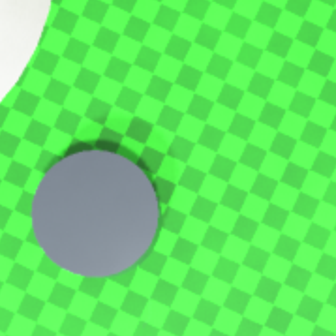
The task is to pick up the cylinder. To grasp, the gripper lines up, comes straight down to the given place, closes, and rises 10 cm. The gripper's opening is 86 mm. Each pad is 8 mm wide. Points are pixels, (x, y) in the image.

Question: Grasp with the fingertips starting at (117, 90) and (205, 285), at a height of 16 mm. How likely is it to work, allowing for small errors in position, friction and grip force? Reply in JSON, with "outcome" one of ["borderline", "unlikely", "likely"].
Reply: {"outcome": "unlikely"}
